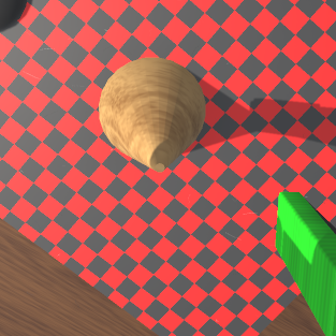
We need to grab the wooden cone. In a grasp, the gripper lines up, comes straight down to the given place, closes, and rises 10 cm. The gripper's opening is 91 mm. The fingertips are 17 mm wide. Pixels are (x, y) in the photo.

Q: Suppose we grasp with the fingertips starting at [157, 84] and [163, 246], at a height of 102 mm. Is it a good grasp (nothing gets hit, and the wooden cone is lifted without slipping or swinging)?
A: Yes.
